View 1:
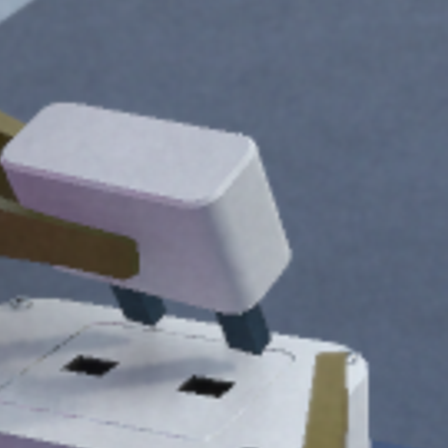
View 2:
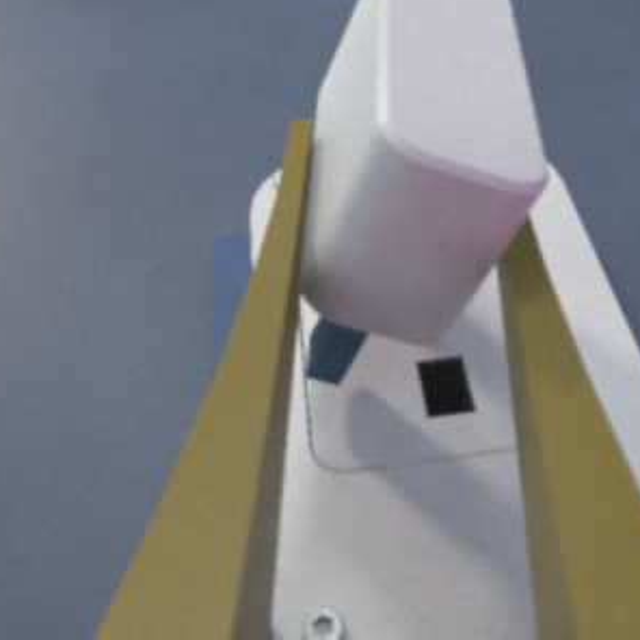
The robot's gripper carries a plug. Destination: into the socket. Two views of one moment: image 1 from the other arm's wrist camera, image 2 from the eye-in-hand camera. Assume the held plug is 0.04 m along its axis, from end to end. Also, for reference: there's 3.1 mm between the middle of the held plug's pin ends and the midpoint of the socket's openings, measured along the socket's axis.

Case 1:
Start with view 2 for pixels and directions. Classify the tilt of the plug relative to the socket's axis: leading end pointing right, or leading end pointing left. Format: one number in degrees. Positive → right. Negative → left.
-23

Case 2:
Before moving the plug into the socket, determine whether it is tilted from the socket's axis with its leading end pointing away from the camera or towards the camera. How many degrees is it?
Towards, 1°

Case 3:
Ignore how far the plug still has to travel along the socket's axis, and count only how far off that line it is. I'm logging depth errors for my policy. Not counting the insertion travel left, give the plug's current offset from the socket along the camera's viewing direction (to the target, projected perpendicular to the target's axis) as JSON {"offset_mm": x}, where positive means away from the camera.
{"offset_mm": 1}

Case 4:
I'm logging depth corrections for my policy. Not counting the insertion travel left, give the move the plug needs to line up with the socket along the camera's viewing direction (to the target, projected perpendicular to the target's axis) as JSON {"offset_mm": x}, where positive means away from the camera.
{"offset_mm": -1}

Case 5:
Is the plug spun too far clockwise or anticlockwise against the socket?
clockwise

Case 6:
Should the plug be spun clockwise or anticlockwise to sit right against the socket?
anticlockwise

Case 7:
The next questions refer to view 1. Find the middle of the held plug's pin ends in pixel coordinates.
(198, 331)

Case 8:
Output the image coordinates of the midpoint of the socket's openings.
(147, 376)

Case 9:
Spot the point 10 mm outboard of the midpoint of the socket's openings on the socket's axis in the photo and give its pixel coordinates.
(141, 320)

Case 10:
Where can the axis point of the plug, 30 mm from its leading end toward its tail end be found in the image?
(143, 197)

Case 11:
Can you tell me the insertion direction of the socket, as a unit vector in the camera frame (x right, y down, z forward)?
[0.02, 0.90, 0.43]

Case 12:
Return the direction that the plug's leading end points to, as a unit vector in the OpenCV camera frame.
[0.19, 0.68, 0.70]

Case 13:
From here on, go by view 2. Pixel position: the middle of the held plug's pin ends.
(327, 293)

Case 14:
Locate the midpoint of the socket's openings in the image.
(428, 314)

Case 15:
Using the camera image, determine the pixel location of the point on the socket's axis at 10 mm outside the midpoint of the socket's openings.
(429, 260)

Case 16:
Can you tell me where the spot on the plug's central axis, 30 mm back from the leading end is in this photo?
(419, 115)

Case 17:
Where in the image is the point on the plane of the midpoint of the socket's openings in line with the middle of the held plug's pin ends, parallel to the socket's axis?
(329, 309)

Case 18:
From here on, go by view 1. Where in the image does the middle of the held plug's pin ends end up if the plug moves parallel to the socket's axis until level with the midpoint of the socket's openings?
(199, 347)

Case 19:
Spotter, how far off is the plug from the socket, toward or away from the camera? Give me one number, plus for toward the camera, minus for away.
-9 mm

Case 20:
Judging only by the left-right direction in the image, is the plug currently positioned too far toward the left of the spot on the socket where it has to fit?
No

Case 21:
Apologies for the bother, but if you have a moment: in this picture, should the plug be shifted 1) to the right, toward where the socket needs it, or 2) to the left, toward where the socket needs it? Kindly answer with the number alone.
2
